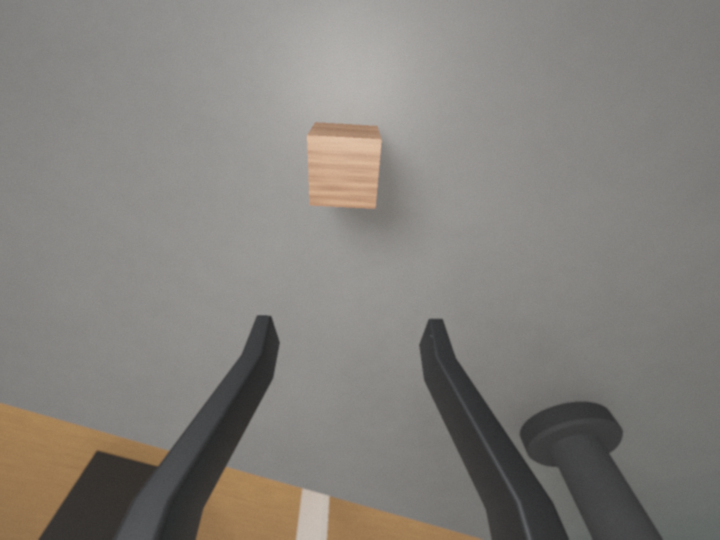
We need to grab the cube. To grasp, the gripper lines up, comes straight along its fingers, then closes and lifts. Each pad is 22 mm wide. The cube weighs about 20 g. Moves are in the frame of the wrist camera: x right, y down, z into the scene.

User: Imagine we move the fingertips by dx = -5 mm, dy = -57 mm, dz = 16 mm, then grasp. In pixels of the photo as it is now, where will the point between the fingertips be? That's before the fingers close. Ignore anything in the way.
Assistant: (340, 201)

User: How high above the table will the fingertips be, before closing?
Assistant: 41 mm

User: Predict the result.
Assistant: The fingers miss it, and close on air.

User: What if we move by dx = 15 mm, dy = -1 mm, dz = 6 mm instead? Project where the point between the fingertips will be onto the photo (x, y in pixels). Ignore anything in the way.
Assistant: (384, 325)

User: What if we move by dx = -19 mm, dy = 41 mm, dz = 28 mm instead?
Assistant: (312, 403)

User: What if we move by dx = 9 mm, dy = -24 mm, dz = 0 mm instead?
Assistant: (371, 272)

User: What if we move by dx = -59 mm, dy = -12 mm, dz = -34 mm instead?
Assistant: (152, 314)
